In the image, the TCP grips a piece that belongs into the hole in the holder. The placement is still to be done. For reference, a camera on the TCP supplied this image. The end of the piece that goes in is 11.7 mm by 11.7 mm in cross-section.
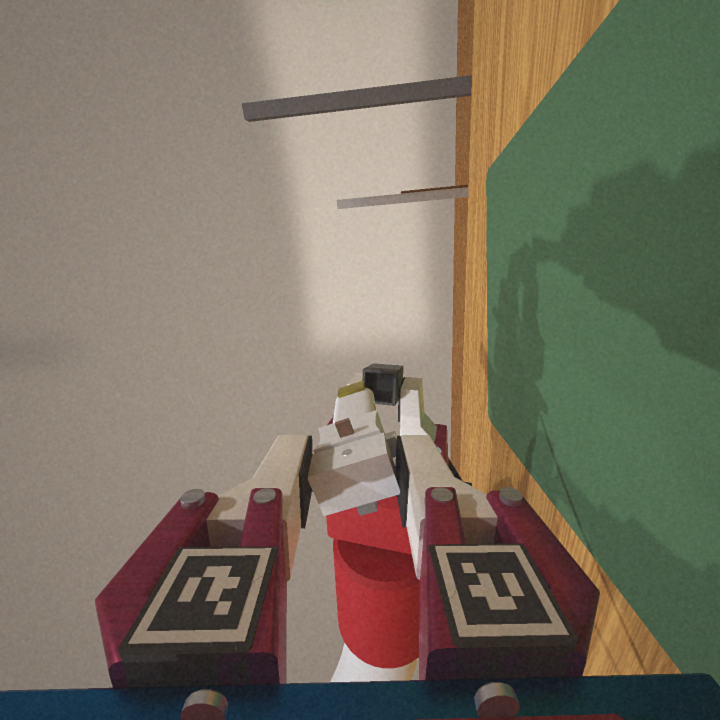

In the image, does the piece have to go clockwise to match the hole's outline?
Yes.
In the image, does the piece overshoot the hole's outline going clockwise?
No.
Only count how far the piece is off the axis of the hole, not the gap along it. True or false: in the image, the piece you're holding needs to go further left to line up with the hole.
False
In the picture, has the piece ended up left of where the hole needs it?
Yes
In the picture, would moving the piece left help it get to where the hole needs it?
No
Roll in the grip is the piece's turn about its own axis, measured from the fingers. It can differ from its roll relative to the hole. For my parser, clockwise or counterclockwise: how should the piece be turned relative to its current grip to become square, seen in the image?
clockwise
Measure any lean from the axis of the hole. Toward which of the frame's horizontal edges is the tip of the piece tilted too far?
Toward the top edge
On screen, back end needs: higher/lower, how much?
Higher, 10°
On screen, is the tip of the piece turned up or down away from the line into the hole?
up
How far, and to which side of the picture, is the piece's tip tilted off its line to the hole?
16° to the left
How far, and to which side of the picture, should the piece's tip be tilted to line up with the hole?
16° to the right
